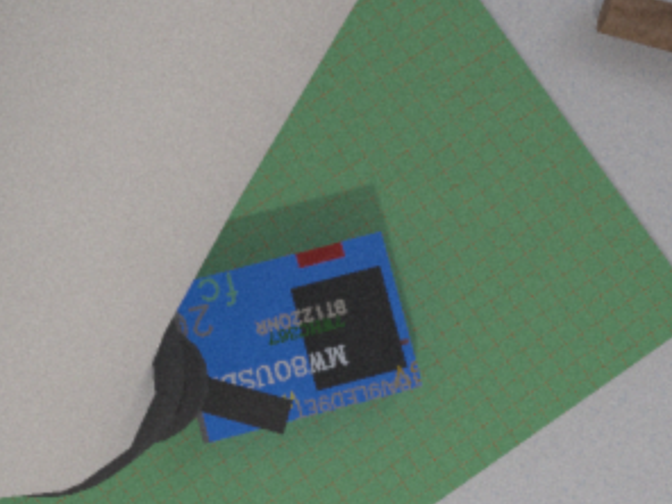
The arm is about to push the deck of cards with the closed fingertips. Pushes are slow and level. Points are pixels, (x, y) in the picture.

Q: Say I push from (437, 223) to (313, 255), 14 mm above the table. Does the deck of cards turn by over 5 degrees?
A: Yes
